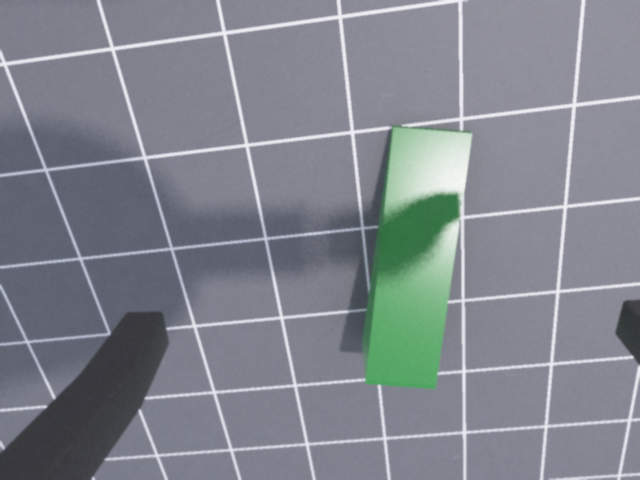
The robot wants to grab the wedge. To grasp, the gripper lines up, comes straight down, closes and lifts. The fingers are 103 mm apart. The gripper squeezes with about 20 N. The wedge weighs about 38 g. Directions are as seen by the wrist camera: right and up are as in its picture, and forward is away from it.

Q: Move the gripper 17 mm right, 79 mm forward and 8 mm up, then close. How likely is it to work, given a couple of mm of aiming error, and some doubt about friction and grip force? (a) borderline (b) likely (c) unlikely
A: a
